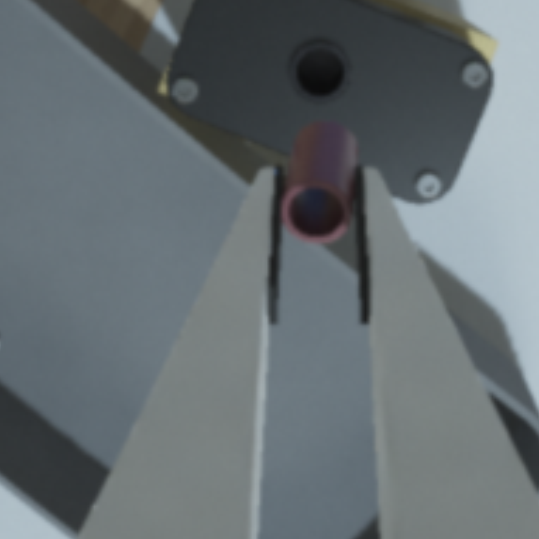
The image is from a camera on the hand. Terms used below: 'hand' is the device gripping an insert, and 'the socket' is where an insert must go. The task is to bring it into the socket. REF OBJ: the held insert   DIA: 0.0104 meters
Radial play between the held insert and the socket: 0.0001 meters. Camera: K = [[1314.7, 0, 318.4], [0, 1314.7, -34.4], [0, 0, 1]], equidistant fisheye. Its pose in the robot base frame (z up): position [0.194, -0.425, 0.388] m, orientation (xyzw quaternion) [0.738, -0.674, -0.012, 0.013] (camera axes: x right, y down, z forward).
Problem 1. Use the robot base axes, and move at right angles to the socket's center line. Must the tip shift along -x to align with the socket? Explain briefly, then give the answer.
Move right ≈ -0.7 mm, along [0.09, -1.00, 0.00]
Move down in the image ≈ -3.9 mm, along [-1.00, -0.09, 0.00]
x: -0.7 × 0.09 + -3.9 × -1.0 = 3.8 mm
Answer: No
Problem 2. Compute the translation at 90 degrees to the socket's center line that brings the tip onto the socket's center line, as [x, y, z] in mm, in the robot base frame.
[3.8, 1.1, 0.0]
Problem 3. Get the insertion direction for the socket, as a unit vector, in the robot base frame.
[0.00, 0.00, -1.00]
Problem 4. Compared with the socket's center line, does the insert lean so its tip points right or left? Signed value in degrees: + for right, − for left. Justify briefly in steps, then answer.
Tip at (325, 150)
20 mm back along its center line: (316, 206)
If it were straight, that would be at (326, 174)
The difference has a component of 9.2 px left
At about 6.89 px/mm, that's 9.2 / 6.89 = 1.3 mm
Its back end leans asin(1.3 / 20) = 4° that way, so its tip points right
Answer: +4
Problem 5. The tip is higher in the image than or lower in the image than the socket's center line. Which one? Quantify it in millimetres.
3.9 mm lower
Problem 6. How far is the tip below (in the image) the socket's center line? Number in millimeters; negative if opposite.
+3.9
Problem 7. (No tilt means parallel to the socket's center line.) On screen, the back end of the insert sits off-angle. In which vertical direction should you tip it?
Up
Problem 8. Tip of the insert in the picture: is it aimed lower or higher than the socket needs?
higher
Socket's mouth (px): (320, 72)
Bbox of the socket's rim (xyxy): [295, 48, 344, 97]
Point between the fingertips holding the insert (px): (318, 182)
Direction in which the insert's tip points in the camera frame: [0.07, -0.27, 0.96]
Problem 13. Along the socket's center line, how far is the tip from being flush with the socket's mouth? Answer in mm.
Can't tell exactly when looking along the axis: about 60 to 90 mm. A side view would help.
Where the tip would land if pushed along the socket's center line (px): (323, 90)
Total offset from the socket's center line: 4.0 mm
